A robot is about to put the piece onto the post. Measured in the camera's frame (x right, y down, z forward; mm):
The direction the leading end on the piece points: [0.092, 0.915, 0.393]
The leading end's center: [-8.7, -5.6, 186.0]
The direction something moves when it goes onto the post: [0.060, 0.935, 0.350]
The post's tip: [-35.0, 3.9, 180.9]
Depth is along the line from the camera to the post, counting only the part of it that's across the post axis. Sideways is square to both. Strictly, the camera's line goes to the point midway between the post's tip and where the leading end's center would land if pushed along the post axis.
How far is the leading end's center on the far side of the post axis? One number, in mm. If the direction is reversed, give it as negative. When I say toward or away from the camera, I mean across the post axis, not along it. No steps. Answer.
+4.1

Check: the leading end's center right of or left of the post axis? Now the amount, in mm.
right, 27.6 mm

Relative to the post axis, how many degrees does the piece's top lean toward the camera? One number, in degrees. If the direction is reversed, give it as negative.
+2

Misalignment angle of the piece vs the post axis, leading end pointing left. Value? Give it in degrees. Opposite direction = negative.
-2
